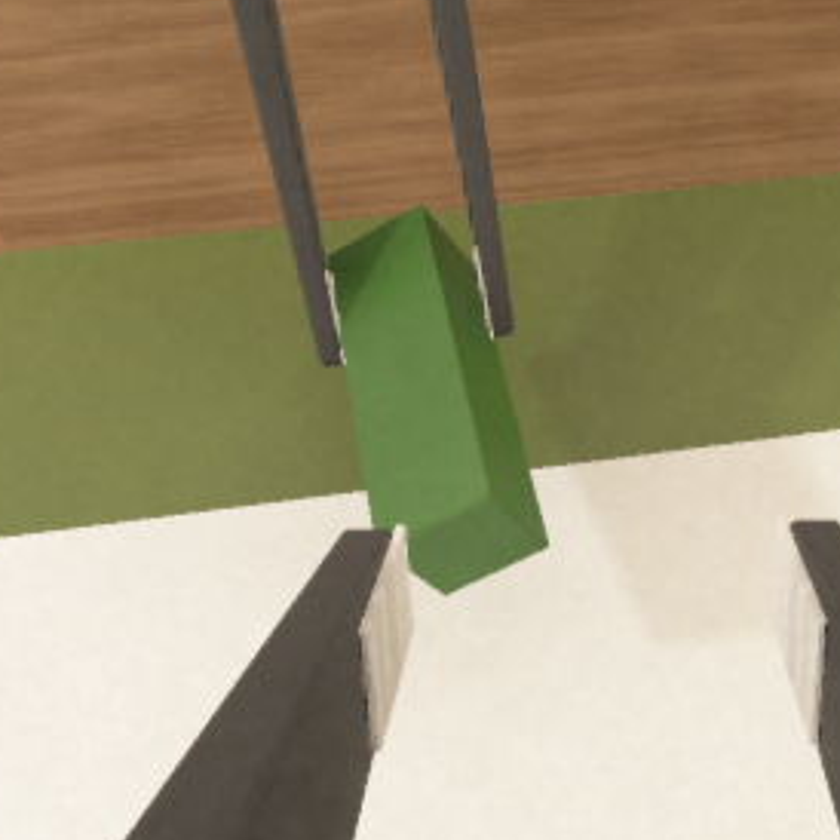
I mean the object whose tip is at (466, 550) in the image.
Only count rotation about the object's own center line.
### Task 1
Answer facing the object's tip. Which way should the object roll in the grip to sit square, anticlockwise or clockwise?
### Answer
clockwise
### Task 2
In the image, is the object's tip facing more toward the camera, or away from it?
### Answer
toward
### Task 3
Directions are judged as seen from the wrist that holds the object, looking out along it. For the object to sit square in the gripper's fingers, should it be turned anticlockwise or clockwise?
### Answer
anticlockwise
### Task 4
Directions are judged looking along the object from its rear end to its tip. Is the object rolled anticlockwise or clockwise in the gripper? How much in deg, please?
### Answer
clockwise, 24°
